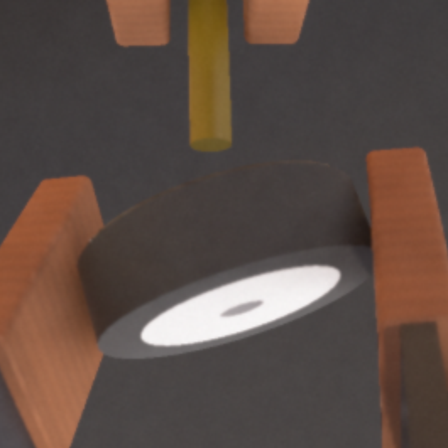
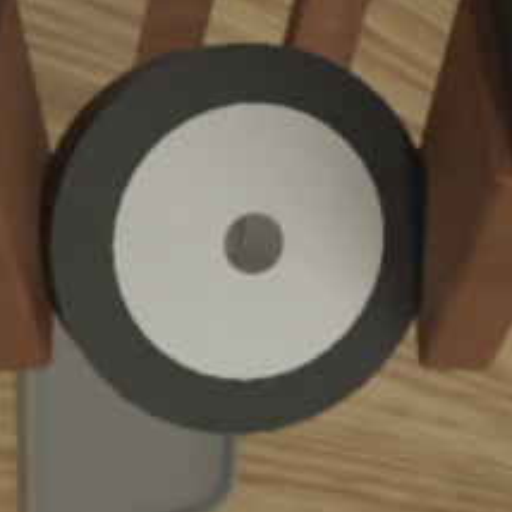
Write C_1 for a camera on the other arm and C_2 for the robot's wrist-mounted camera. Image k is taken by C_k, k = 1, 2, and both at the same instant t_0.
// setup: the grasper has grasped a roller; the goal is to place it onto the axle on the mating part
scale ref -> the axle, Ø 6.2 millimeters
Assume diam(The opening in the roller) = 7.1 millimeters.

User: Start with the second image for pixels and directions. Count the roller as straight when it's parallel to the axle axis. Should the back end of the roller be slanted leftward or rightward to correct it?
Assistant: It should be slanted leftward.
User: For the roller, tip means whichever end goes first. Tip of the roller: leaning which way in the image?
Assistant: Left
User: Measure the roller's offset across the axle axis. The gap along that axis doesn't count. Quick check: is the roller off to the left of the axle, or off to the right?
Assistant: It's off to the left.
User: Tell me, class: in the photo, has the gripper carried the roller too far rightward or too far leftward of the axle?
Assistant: It has carried it too far leftward.
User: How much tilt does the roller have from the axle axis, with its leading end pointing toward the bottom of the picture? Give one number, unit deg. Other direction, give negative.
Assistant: 3.5
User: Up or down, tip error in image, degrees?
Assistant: Down 3.5°
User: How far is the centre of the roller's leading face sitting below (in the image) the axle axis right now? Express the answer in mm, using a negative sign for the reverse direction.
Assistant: 9.1
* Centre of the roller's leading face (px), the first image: (216, 230)
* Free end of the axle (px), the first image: (210, 144)
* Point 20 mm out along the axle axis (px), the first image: (213, 277)
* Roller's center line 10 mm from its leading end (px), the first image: (235, 288)
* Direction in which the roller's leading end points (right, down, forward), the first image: [-0.28, -0.89, 0.35]
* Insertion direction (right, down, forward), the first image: [-0.01, -0.97, 0.24]
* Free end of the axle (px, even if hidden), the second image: (228, 142)
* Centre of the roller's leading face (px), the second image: (218, 227)
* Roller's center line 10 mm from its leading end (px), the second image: (244, 239)
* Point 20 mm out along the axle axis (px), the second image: (230, 165)
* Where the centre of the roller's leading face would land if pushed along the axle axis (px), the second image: (218, 210)
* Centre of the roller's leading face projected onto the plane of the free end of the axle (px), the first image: (214, 164)
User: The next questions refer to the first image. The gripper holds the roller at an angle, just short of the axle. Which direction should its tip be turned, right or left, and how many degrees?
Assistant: Right, 15.9 degrees
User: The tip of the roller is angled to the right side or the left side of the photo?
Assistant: It is angled to the left side.
